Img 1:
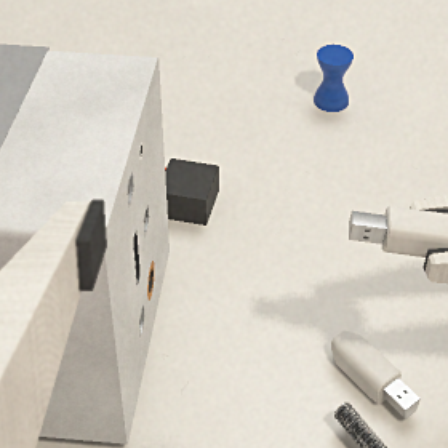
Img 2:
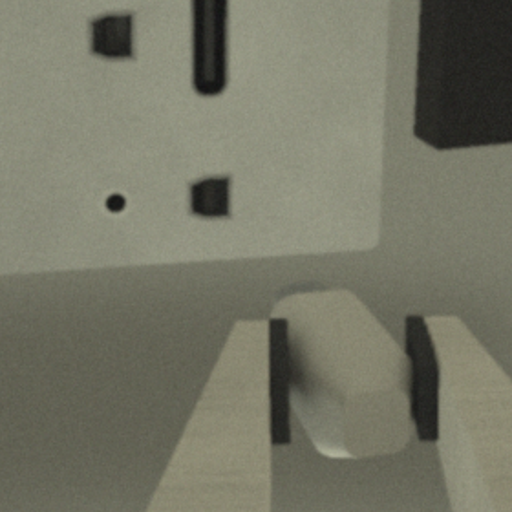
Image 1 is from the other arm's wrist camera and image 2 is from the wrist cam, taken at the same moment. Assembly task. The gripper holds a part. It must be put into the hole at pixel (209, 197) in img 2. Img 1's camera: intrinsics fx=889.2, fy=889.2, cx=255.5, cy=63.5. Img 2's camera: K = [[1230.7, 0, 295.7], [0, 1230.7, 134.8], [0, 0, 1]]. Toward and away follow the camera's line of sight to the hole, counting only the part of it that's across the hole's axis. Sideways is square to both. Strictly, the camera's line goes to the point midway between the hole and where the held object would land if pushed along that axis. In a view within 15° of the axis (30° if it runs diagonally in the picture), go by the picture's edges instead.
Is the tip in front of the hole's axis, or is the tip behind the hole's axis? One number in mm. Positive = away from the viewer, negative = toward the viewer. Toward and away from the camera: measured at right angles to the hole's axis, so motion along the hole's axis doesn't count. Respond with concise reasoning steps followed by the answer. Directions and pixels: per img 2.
Img 2: tip at (297, 308), hole at (209, 197)
Img 1: tip at (350, 223), hole at (130, 188)
Let g be the gap along the axis, d the offset away from img 2's camera, and s the offset to the right in img 2
s ≈ 4.5 mm
In img 2 it looks 20.5 mm out along the axis: 0.37 g + 0.93 d - 0.02 s = 20.5
In img 1 it looks 75.6 mm out along the axis: 0.98 g - 0.17 d - 0.06 s = 75.6
Solving: g = 76.0 mm, d = -8.1 mm
Answer: -8.1
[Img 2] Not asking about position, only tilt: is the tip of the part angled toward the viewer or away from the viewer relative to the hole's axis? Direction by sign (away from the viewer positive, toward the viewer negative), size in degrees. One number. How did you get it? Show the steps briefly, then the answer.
Tip at (297, 308)
30 mm back along its center line: (350, 385)
If it were straight, that would be at (351, 405)
The difference has a component of 17.3 px toward the viewer
At about 6.84 px/mm, that's 17.3 / 6.84 = 2.5 mm
Its tail end leans asin(2.5 / 30) = 5° that way, so its tip points away from the viewer
Answer: 5
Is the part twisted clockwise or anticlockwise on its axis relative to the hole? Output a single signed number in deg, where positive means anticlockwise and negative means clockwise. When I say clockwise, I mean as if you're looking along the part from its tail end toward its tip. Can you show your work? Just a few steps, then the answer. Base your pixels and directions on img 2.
Across its tip, its midline runs from (273, 310) to (320, 305)
Matched to the hole, that would run from (273, 310) to (320, 306)
So it's rolled about 2° anticlockwise
Answer: 2
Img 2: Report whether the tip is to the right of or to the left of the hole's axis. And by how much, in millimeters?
Right, 4.5 mm
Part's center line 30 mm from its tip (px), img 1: (436, 235)
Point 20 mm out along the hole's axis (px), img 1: (188, 192)
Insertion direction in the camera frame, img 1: [-1.00, -0.06, 0.06]
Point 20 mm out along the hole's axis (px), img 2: (226, 231)
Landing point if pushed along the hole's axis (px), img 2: (213, 157)
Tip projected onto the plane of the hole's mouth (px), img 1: (131, 208)
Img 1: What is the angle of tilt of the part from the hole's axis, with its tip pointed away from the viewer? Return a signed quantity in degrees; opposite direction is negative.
-4
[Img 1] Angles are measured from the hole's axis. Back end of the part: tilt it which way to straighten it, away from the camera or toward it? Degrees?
Toward the camera, 4°
